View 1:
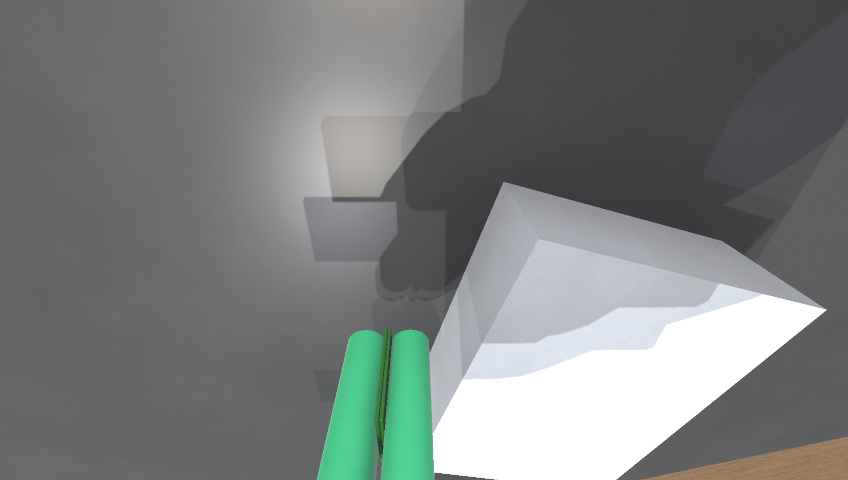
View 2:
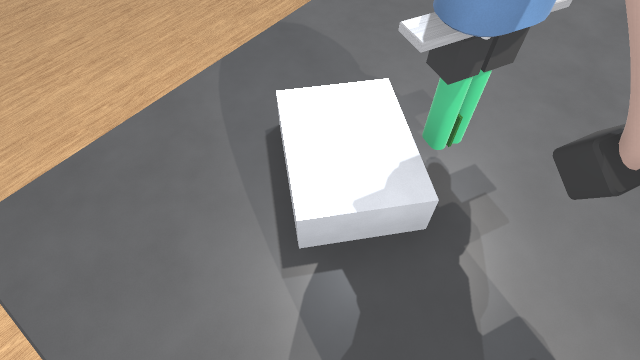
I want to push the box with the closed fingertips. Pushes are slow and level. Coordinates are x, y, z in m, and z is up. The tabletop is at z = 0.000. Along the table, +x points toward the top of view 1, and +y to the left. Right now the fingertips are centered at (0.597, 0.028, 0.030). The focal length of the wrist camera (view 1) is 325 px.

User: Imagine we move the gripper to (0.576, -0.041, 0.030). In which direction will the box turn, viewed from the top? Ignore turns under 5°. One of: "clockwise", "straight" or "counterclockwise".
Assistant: straight

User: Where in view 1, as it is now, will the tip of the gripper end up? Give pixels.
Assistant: (572, 383)

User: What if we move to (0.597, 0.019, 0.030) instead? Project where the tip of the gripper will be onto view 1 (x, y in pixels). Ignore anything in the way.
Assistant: (416, 349)

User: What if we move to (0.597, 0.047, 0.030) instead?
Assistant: (335, 350)

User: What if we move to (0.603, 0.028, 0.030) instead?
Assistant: (388, 337)

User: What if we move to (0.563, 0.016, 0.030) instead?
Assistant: (424, 406)

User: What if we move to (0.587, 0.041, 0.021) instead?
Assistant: (358, 348)
